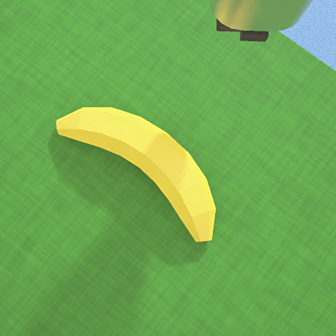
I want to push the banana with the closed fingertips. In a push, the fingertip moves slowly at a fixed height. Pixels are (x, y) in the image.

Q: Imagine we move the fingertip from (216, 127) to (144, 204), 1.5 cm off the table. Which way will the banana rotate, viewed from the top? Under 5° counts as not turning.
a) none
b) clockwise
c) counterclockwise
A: b
